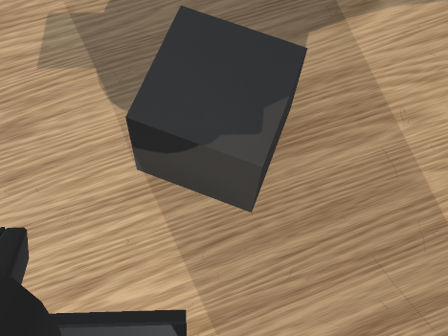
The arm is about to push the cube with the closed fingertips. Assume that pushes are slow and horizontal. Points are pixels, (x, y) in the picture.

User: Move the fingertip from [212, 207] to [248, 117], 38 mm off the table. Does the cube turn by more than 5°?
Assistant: Yes
